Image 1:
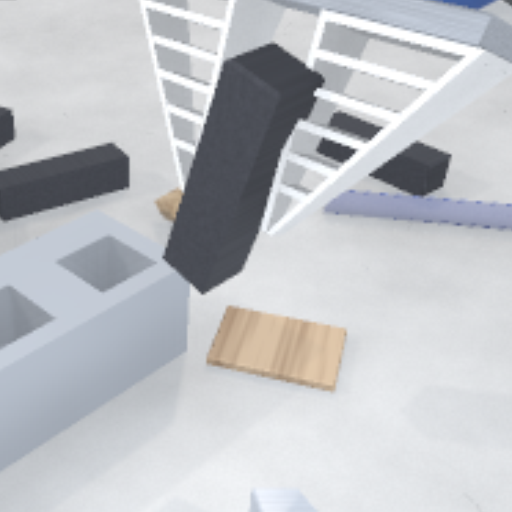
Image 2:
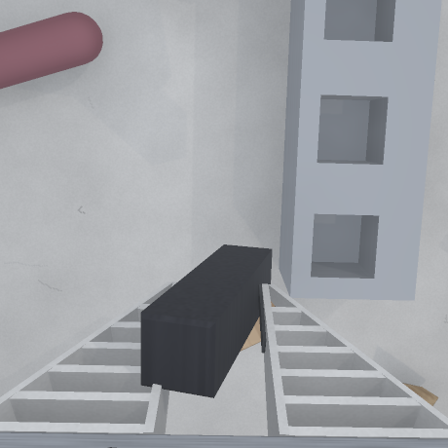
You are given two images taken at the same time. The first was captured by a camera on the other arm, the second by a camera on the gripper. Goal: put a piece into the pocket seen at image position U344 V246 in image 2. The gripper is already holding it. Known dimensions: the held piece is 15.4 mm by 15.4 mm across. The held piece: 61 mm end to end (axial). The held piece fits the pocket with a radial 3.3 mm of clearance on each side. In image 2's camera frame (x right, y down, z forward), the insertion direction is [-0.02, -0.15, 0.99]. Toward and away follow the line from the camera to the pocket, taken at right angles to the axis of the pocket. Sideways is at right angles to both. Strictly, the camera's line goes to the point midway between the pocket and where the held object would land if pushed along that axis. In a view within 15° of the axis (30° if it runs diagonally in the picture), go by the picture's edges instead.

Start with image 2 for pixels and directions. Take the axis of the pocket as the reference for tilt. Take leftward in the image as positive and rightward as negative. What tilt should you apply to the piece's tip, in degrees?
14°
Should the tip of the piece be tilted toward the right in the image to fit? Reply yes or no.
no
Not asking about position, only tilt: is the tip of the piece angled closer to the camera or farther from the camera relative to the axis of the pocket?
Farther
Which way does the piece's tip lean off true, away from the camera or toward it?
Away
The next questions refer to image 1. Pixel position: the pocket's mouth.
(105, 262)
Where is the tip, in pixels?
(201, 267)
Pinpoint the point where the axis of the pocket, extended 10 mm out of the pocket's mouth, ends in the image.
(104, 234)
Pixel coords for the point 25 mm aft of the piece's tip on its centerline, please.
(227, 197)
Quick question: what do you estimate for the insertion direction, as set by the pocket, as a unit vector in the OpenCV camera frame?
[0.03, 0.77, 0.63]
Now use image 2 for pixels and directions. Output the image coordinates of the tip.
(247, 269)
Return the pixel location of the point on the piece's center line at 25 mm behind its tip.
(226, 295)
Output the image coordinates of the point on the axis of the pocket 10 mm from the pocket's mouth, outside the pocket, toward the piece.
(352, 254)
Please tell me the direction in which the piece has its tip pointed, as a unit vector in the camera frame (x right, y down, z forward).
[0.26, -0.15, 0.96]
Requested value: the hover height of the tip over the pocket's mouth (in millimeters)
12.3
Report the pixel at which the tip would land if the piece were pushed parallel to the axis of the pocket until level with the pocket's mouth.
(245, 259)
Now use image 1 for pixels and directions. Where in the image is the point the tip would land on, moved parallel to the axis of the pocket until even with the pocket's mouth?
(199, 303)
